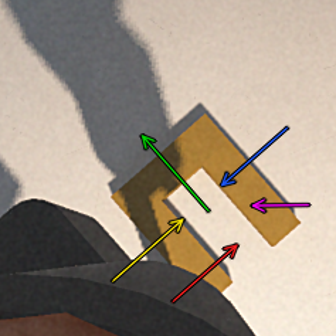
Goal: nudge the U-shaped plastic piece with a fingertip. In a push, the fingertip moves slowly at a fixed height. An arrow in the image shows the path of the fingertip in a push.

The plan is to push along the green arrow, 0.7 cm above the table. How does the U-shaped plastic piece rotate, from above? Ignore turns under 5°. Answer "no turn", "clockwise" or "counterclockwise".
no turn
